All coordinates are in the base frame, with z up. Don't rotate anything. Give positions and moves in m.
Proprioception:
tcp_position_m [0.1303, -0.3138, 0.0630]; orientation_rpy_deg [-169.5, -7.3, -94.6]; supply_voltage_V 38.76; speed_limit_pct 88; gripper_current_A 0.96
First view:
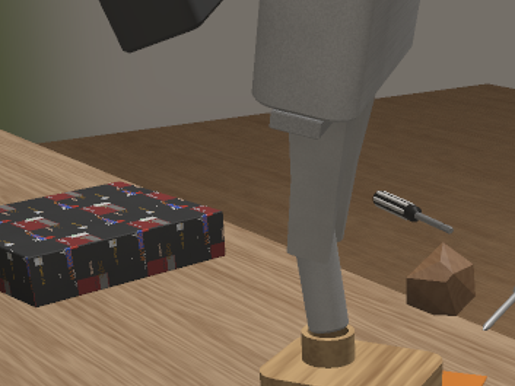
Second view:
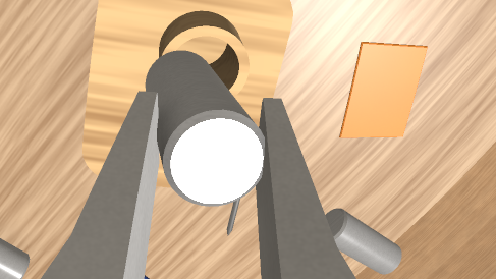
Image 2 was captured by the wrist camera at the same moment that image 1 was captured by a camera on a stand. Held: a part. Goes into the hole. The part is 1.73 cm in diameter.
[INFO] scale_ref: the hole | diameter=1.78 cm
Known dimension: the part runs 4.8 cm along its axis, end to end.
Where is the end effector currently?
[0.1303, -0.3138, 0.0630]
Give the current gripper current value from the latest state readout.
0.96 A
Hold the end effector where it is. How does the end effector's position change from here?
[0.0000, 0.0000, 0.0000]
